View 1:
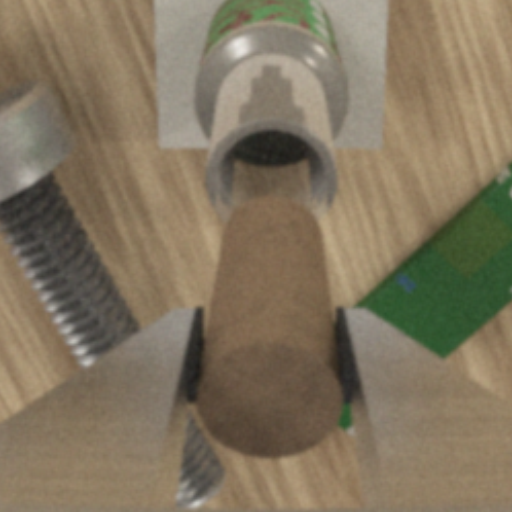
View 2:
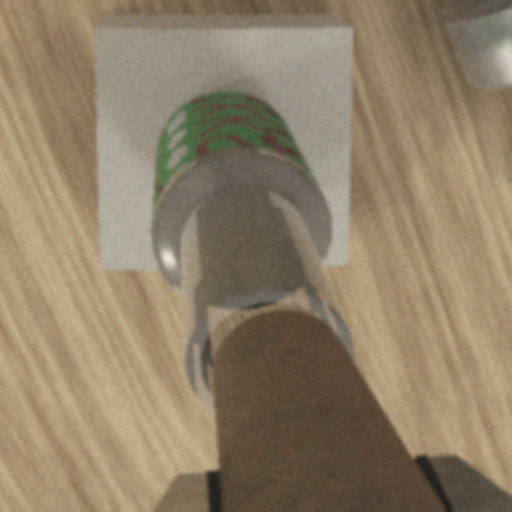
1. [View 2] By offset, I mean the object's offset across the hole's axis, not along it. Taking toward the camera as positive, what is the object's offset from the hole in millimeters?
4.6 mm

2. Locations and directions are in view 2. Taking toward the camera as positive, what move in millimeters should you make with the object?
-4.6 mm

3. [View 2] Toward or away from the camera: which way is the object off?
Toward the camera

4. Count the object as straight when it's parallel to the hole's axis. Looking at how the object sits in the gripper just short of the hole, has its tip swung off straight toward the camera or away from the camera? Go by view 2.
Its tip has swung 4° away from the camera.

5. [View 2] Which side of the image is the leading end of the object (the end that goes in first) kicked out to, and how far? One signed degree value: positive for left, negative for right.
2°

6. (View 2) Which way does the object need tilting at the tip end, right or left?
Right
